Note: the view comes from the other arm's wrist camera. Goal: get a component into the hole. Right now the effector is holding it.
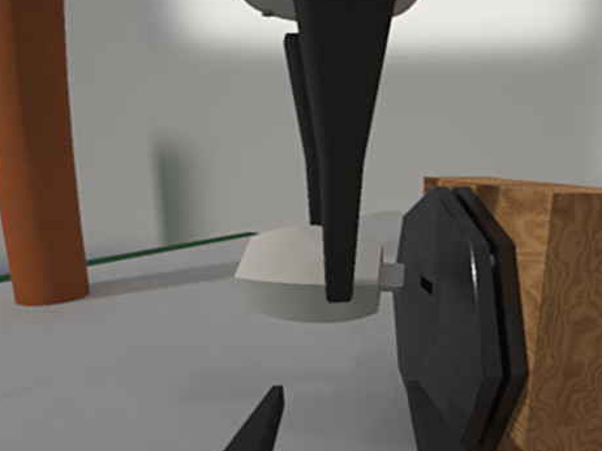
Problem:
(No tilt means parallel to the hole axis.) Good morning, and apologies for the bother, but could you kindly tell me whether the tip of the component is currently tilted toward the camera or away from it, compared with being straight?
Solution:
Toward
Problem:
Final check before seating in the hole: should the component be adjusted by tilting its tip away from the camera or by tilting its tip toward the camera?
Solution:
It should be adjusted by tilting its tip 18° away from the camera.
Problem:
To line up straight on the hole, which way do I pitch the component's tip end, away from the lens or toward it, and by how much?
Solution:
Away from the lens, 18°
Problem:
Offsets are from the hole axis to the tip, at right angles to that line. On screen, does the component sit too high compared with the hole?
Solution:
Yes
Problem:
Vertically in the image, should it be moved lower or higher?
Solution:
Lower
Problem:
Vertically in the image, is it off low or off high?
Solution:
High
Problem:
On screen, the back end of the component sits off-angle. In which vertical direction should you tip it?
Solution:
Down
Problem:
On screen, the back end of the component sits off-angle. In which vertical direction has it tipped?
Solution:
Up
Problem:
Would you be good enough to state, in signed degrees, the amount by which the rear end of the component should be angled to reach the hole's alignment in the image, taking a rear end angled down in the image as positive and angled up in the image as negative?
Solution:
+5°
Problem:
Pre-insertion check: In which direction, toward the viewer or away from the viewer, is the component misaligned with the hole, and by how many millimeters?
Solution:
Toward the viewer, 2.5 mm
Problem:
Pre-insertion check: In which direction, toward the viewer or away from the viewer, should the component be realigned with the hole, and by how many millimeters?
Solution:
Away from the viewer, 2.5 mm
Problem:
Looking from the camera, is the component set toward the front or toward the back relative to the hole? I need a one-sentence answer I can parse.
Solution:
It is set toward the front.
